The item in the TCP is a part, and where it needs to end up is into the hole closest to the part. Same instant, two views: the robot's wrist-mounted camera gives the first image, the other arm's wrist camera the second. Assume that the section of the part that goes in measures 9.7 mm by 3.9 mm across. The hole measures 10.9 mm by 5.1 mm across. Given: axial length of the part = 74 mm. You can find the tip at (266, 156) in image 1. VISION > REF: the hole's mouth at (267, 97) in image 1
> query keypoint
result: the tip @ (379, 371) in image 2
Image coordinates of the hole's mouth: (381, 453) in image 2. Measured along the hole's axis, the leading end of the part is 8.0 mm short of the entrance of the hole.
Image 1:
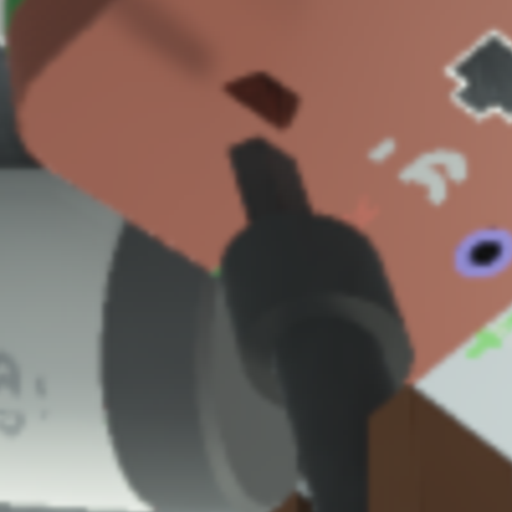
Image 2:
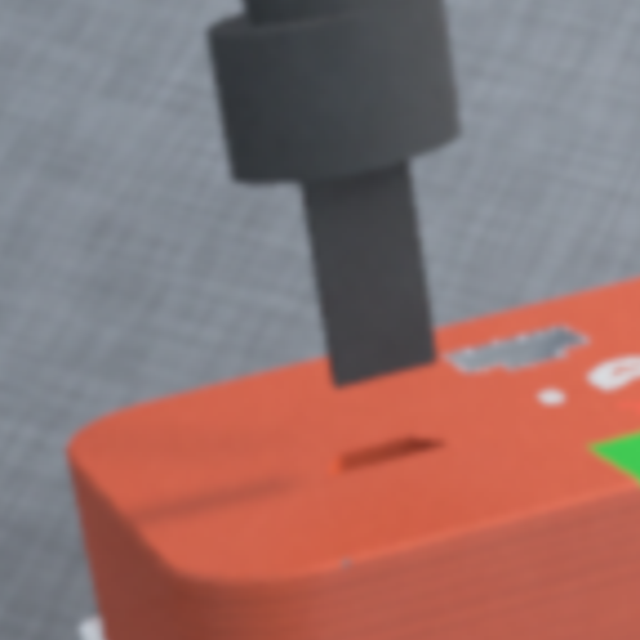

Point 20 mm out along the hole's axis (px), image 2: (347, 228)
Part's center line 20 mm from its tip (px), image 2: (344, 139)

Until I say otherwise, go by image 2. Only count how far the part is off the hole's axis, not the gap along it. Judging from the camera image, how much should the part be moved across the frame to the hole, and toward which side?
0.9 mm toward the left

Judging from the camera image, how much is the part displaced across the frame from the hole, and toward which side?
0.9 mm toward the right
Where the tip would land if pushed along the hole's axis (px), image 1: (252, 112)
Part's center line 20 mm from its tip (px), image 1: (305, 281)
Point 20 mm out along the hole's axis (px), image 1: (305, 214)
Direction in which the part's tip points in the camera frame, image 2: [0.17, 0.90, 0.40]

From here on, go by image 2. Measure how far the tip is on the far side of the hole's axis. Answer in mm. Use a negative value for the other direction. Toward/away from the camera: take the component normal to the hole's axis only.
-2.4

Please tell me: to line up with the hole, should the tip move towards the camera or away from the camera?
Away
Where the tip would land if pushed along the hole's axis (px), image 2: (392, 459)

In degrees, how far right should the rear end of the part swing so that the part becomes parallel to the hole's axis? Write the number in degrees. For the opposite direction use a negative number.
0

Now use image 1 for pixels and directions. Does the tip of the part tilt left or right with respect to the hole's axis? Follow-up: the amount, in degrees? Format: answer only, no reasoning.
0°
